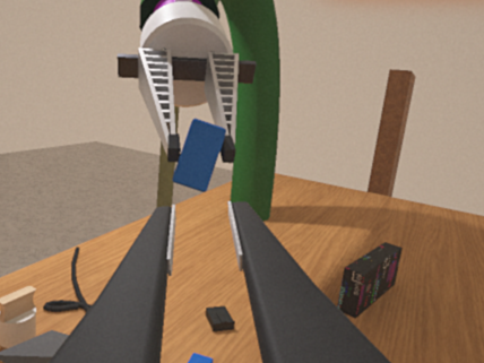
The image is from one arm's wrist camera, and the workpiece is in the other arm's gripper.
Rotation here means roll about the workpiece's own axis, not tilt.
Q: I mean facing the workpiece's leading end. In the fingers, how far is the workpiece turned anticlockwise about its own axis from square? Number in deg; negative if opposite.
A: -18
